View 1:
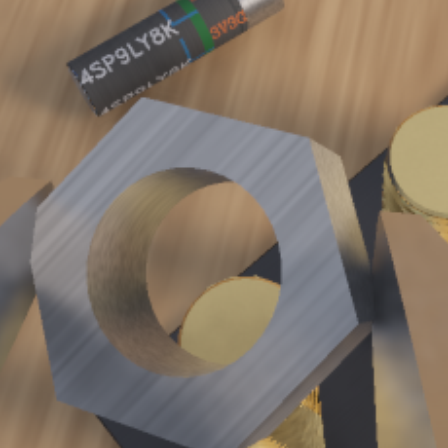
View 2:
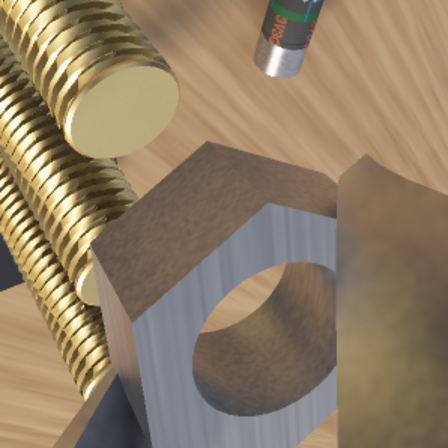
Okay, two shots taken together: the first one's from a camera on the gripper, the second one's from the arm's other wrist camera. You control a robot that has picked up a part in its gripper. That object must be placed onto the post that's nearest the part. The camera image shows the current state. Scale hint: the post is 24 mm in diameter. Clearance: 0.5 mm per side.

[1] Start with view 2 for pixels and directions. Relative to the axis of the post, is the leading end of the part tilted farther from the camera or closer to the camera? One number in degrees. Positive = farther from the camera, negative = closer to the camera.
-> +22
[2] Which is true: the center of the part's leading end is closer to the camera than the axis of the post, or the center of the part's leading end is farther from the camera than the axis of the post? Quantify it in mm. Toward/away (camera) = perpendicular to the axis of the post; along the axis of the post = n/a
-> Closer, 1 mm
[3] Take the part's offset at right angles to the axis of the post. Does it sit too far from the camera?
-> No.
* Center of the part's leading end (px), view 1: (230, 271)
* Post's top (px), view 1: (244, 340)
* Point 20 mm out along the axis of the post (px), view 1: (233, 302)
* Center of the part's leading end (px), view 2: (218, 265)
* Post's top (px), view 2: (126, 113)
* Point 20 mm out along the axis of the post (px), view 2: (177, 187)
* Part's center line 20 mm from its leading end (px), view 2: (275, 339)
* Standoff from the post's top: 37 mm
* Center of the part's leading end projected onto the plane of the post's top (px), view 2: (117, 116)
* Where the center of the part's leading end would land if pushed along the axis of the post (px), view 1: (251, 347)
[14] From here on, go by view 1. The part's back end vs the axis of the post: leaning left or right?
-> Left
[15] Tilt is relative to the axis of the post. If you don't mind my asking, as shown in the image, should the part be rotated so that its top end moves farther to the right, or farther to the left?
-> Its top end should move 16° farther to the right.
